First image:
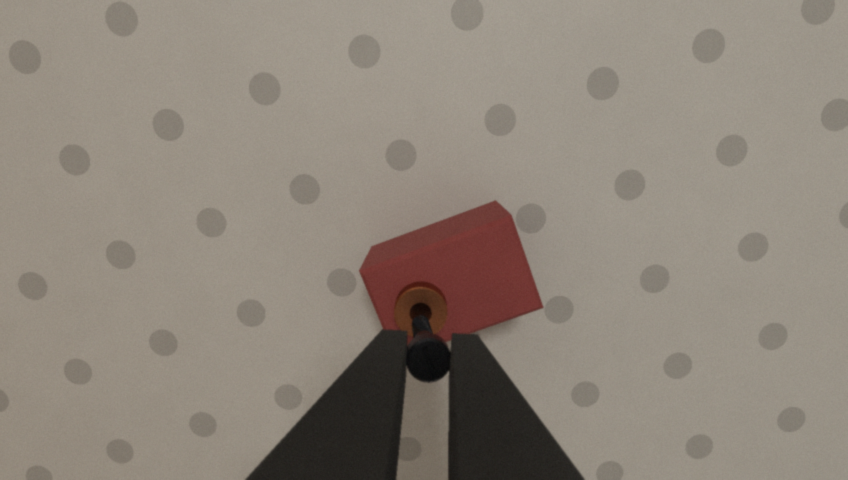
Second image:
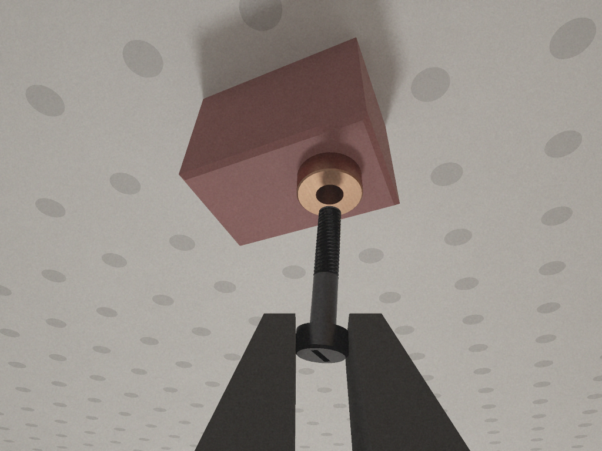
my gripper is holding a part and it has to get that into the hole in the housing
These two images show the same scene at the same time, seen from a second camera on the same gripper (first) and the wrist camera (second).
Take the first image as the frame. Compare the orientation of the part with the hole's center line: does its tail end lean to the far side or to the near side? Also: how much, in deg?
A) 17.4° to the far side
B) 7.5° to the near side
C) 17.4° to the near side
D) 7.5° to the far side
B
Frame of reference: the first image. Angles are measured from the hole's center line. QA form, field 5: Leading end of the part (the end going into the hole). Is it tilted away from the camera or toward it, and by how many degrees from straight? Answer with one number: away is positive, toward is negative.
7.5°
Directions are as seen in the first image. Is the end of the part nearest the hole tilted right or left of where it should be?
left
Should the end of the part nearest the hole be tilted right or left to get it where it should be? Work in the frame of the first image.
right
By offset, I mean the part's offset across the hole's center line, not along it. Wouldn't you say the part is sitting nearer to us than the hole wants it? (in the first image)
No
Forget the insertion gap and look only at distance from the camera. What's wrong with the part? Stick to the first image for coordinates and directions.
Too far from the camera.
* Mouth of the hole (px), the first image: (420, 313)
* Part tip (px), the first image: (420, 324)
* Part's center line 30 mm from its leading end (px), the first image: (427, 352)
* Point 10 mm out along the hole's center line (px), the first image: (420, 324)
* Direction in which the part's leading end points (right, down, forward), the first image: [-0.06, -0.08, 1.00]
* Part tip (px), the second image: (330, 212)
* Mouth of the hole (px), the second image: (329, 194)
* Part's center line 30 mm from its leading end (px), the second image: (323, 323)
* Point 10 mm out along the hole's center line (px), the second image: (330, 222)
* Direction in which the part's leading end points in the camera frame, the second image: [0.09, -0.83, 0.55]
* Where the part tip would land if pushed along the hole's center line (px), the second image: (329, 192)
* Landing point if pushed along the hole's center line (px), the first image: (420, 316)
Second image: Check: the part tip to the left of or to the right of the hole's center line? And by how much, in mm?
Left, 0.1 mm
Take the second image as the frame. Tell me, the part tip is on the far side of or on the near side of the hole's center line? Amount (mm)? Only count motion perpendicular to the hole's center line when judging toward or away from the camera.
Near side, 1.0 mm
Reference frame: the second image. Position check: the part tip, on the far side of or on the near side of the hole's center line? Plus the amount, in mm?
Near side, 1.0 mm
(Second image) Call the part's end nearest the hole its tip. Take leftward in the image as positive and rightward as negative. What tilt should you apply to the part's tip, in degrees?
4.3°
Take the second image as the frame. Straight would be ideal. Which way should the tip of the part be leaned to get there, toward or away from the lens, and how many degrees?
Away from the lens, 7.2°
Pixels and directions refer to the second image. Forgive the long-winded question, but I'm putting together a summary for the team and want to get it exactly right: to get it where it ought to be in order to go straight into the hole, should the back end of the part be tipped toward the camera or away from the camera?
Toward
